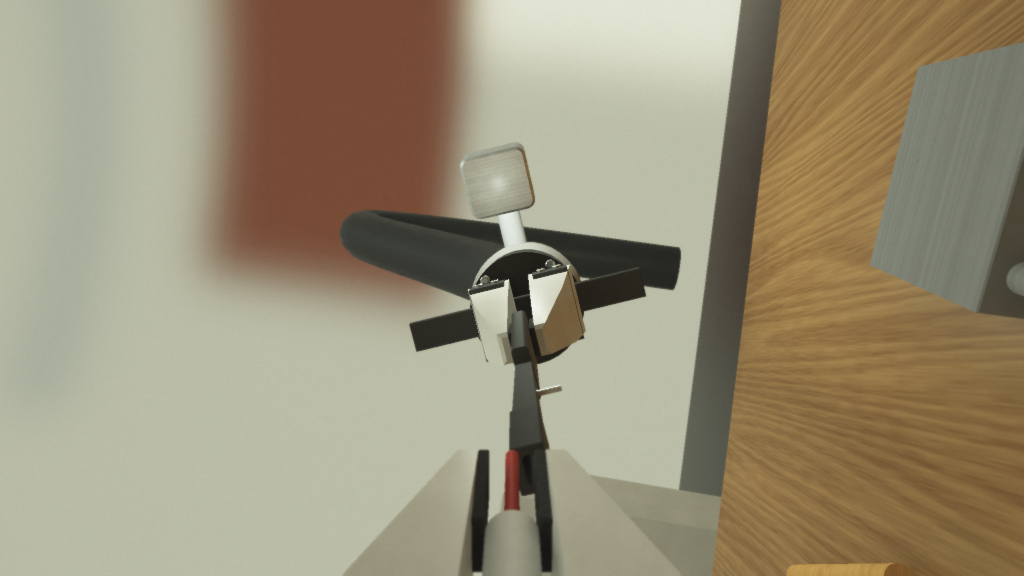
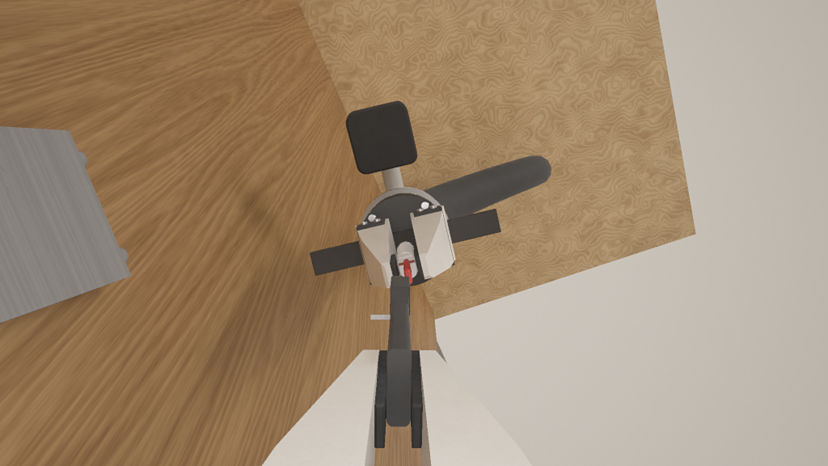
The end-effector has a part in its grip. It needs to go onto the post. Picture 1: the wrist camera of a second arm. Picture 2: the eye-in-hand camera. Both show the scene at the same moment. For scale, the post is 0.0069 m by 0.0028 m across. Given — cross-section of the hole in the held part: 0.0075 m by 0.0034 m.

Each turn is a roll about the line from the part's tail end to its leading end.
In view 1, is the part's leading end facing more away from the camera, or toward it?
Toward
